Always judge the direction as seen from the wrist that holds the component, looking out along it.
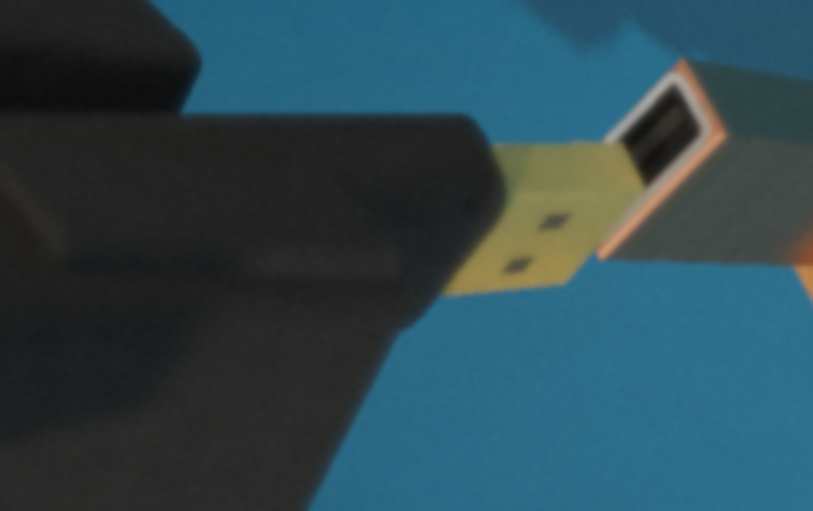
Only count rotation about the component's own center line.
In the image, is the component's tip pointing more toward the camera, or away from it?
Away
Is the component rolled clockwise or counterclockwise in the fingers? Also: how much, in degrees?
Clockwise, 22°
